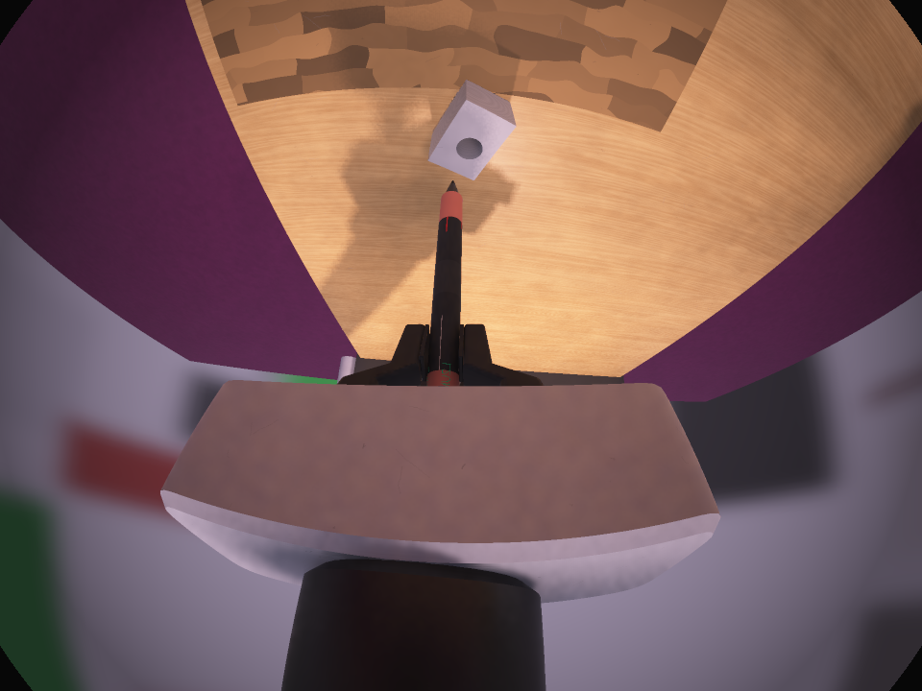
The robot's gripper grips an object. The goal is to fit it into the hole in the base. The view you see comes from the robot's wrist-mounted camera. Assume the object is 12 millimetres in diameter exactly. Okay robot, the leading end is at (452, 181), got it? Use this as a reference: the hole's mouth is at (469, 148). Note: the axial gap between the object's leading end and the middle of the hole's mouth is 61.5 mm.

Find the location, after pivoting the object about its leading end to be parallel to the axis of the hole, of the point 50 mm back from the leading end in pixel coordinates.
(450, 239)
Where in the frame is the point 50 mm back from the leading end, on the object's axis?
(449, 236)
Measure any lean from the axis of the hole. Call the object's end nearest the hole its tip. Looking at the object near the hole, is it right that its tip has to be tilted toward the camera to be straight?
Yes
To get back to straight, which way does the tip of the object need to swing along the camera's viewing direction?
Toward the camera
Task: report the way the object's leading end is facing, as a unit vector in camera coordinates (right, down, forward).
[0.01, -0.87, 0.49]
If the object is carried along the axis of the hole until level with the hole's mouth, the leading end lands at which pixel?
(455, 134)
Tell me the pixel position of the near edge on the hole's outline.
(469, 137)
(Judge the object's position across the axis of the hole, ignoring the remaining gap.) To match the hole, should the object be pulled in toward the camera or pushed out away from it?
Pushed out
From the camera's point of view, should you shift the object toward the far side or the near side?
The far side
